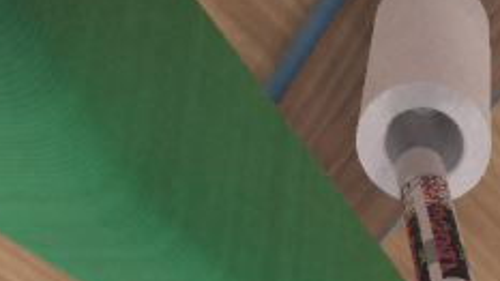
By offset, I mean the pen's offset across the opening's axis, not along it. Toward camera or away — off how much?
1 mm toward the camera.
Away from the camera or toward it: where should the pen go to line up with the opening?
Away from it
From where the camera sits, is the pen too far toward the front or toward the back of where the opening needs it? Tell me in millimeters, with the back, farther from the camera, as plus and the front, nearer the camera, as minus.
-1 mm
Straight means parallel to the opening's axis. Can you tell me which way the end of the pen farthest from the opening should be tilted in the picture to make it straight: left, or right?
Left
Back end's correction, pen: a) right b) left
b
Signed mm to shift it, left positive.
-1 mm
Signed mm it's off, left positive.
1 mm
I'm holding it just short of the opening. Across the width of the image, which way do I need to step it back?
To the right.
